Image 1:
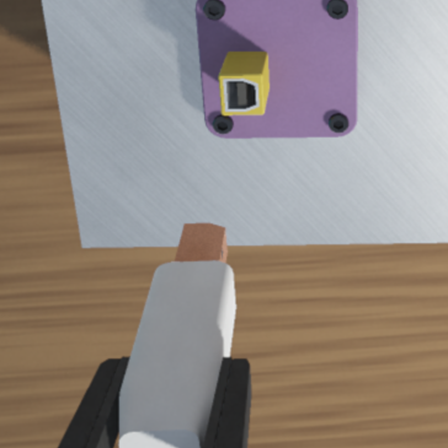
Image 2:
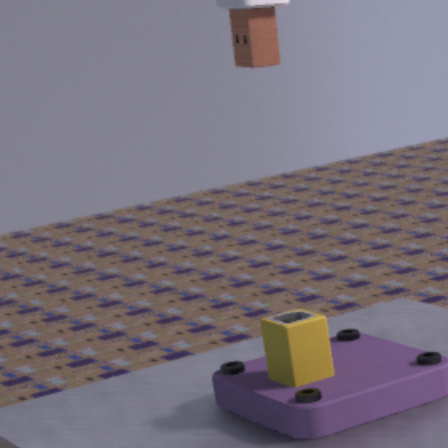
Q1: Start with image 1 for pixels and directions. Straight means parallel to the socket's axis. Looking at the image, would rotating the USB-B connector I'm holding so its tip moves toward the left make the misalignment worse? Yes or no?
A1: Yes
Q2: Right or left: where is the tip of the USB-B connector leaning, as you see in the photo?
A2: left
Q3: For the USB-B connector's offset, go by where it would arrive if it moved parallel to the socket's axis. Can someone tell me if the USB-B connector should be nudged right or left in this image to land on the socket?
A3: It should be nudged left.
